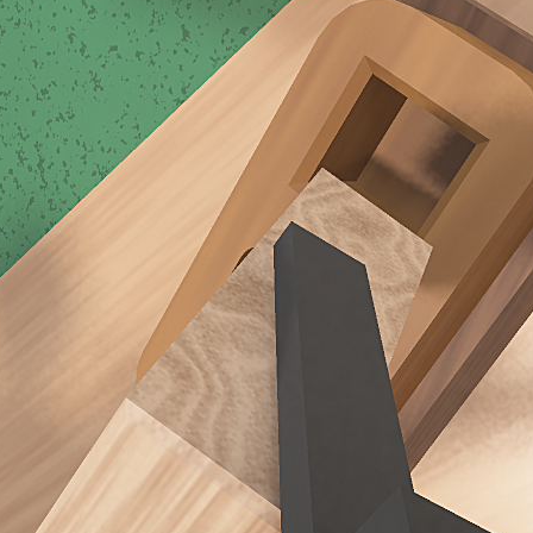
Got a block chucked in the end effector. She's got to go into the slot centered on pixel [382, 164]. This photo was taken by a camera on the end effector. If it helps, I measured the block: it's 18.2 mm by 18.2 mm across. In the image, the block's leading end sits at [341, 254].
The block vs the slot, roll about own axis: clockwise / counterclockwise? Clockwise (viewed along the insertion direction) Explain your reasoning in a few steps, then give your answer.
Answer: Across its leading end, its midline runs from [294, 219] to [389, 288]
Matched to the slot, that would run from [291, 224] to [392, 284]
So it's rolled about 5° clockwise
Final answer: clockwise
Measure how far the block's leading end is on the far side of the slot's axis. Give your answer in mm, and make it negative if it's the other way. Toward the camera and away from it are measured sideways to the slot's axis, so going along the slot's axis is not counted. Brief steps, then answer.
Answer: Leading end at [341, 254], slot at [382, 164]
Gap along the axis ≈ 21.0 mm
Pushed straight in, it lands at [399, 244]
Its miss has a component of 12.0 px towards the camera
Scale that way ≈ 5.84 px/mm
Offset = 12.0 / 5.84 = 2.1 mm
Final answer: -2.1
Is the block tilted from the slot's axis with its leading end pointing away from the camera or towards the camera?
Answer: away
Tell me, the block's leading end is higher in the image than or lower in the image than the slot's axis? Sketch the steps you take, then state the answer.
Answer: Leading end at [341, 254], slot at [382, 164]
Gap along the axis ≈ 21.0 mm
Pushed straight in, it lands at [399, 244]
Its miss has a component of 81.1 px down in the image
Scale that way ≈ 6.29 px/mm
Offset = 81.1 / 6.29 = 12.9 mm
Final answer: lower
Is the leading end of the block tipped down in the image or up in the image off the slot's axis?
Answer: up
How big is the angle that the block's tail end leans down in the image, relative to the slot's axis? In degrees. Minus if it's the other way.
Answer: 17
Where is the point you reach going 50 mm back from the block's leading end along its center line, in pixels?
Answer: [222, 451]
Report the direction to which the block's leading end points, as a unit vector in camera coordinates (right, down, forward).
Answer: [0.30, -0.39, 0.87]
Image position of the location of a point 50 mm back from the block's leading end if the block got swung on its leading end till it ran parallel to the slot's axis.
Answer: [105, 294]
